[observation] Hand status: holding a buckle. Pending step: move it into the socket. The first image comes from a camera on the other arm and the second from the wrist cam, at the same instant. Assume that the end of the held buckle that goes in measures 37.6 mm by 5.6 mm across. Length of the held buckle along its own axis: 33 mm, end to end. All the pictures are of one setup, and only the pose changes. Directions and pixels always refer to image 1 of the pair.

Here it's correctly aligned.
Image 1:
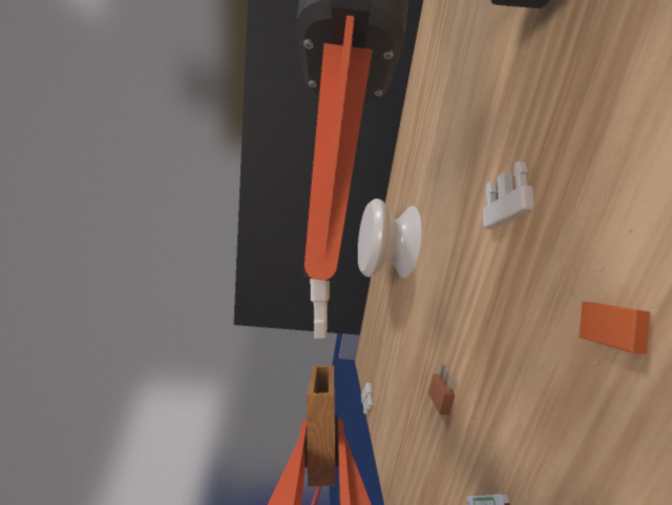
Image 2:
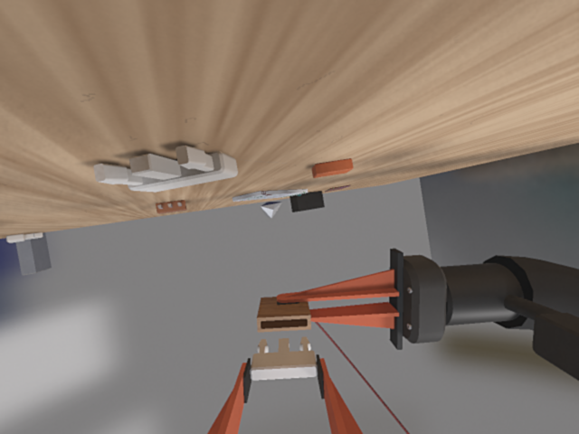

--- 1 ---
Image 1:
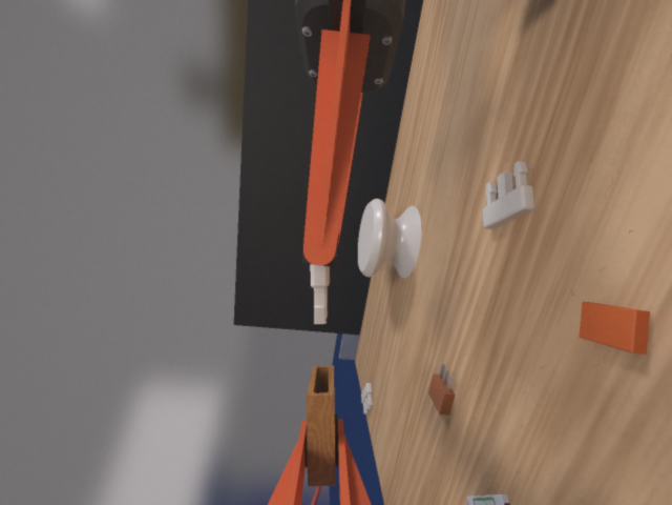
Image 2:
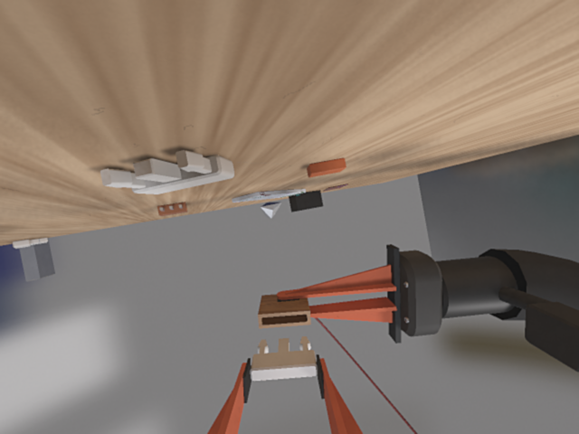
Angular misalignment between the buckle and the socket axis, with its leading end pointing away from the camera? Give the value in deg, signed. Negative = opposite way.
0.0
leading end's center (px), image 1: x=321, y=318
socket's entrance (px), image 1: x=322, y=378

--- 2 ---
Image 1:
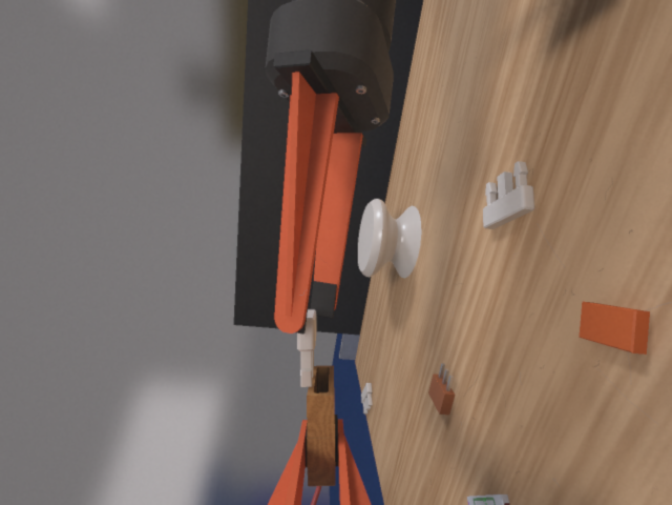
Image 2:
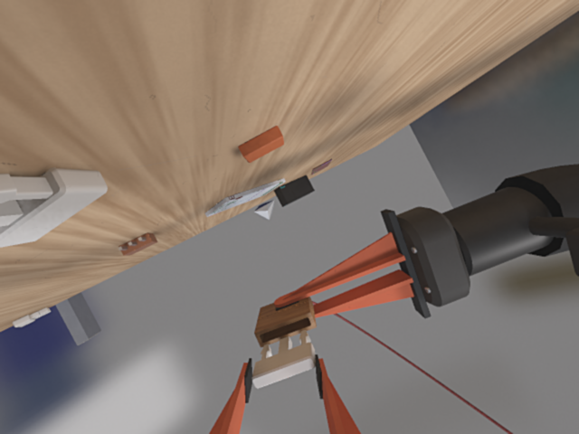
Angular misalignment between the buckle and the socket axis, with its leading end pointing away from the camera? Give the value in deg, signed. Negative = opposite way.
-1.6
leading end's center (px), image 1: x=308, y=376
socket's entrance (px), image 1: x=322, y=378

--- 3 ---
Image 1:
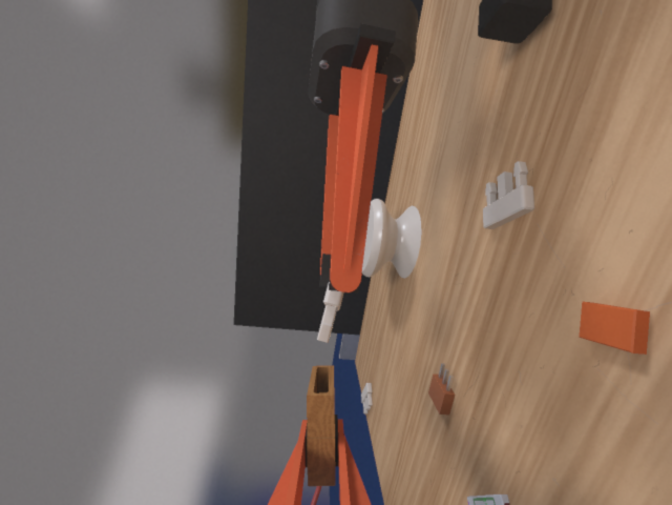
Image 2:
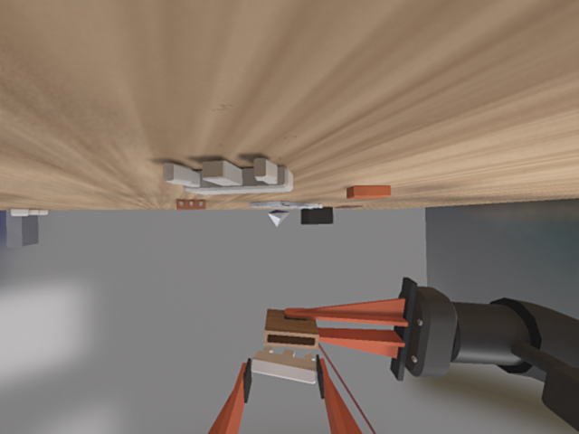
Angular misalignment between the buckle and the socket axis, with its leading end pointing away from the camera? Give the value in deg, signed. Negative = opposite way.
-9.5
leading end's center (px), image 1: x=323, y=339
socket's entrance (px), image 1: x=322, y=378

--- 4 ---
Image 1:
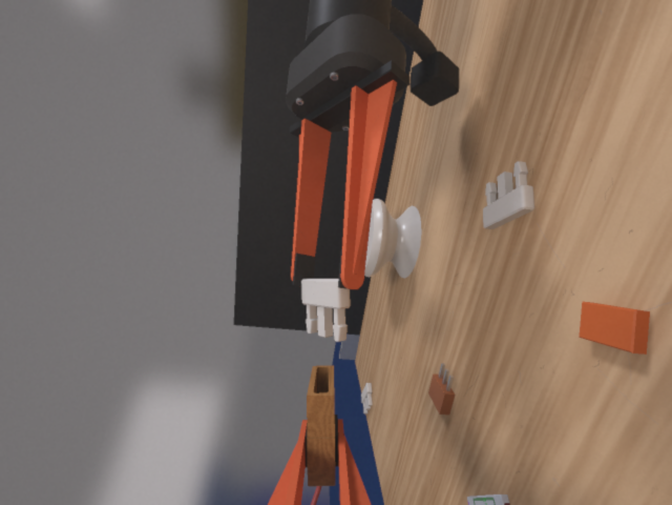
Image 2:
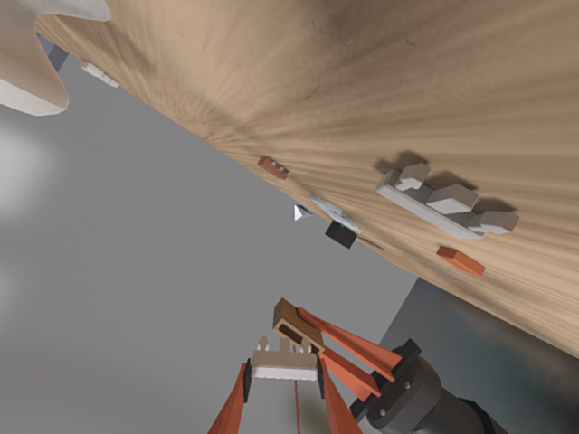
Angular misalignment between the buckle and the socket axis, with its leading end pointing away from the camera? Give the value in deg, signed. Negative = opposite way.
0.0
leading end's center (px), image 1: x=325, y=336
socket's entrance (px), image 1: x=322, y=378

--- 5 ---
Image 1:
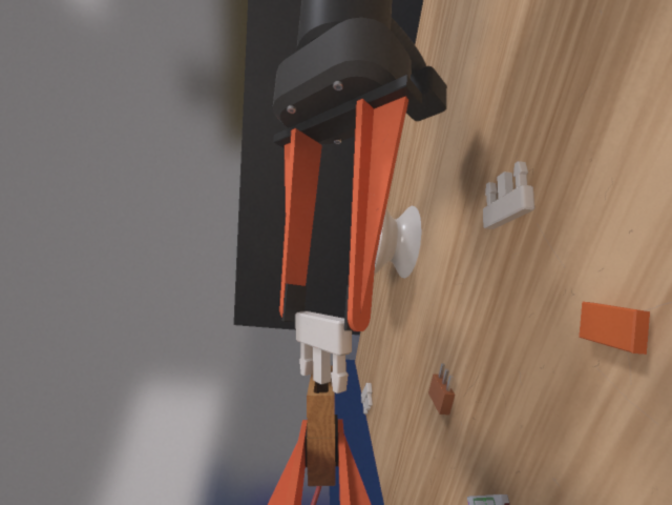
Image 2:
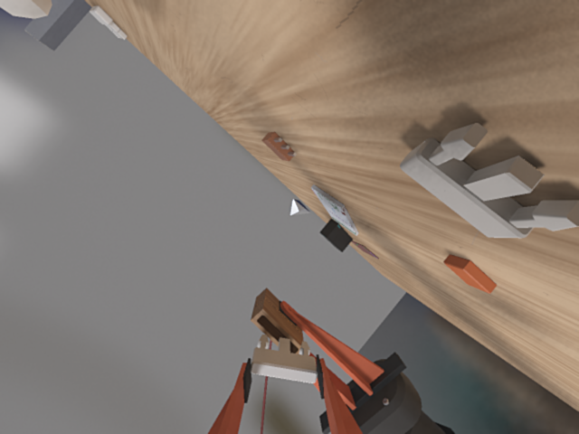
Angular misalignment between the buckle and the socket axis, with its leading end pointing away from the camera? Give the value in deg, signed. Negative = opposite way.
0.0
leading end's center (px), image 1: x=321, y=381
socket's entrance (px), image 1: x=322, y=378
